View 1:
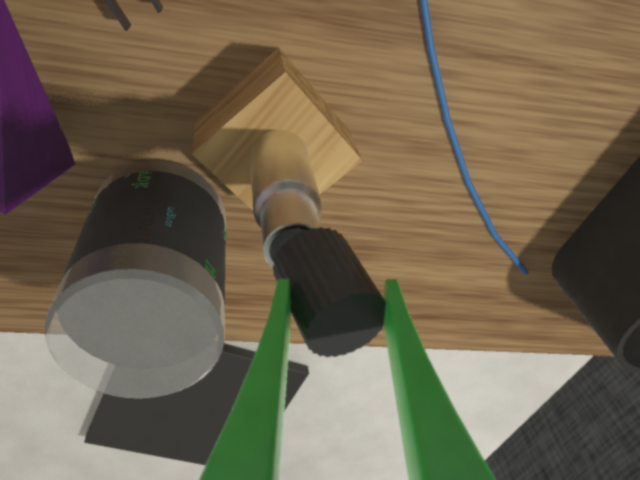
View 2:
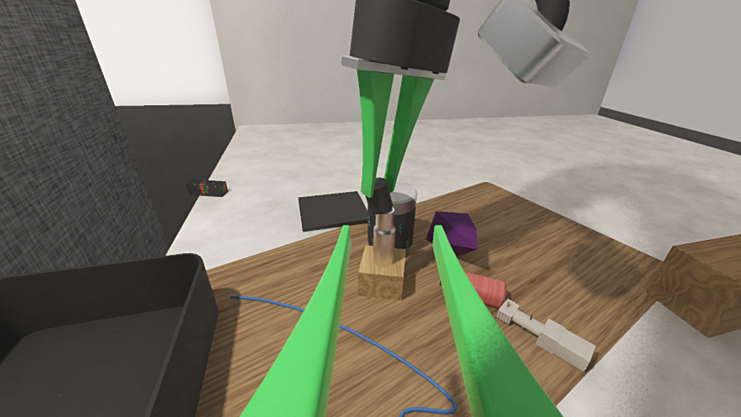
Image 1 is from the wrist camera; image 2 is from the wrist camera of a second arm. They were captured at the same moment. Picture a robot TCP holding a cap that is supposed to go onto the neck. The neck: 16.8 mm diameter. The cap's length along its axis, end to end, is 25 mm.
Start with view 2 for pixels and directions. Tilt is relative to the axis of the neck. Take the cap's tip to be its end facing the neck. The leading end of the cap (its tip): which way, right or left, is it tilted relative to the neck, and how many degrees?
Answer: Right, 15°
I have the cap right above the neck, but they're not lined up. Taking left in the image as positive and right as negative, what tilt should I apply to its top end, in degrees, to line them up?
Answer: -15°
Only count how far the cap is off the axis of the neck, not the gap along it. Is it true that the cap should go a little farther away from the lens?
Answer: Yes
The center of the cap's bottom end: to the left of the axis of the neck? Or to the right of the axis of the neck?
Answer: Left
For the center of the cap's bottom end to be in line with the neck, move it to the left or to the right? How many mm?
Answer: 3.8 mm right
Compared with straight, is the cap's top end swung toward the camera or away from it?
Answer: The top end is swung toward the camera.
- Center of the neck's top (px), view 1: (294, 250)
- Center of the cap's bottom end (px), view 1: (310, 259)
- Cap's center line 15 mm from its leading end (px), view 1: (331, 297)
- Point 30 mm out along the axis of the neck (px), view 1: (306, 324)
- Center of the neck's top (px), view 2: (385, 209)
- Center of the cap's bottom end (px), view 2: (381, 207)
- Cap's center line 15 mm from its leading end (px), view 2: (377, 193)
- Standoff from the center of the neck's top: 3.0 mm
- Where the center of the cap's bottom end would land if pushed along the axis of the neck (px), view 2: (381, 210)
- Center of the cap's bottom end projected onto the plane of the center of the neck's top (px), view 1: (309, 252)
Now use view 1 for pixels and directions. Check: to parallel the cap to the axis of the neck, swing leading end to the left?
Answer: No
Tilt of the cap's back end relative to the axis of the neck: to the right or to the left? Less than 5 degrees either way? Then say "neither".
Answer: Right
